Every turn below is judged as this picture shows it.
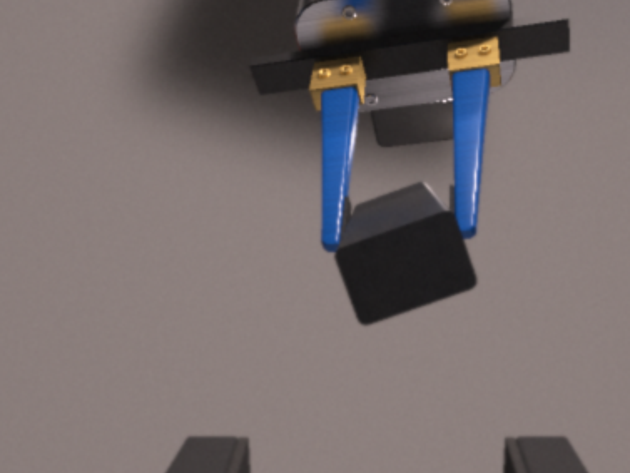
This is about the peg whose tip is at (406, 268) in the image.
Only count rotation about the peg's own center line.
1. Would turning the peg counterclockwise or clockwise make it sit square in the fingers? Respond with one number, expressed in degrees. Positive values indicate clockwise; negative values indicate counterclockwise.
13
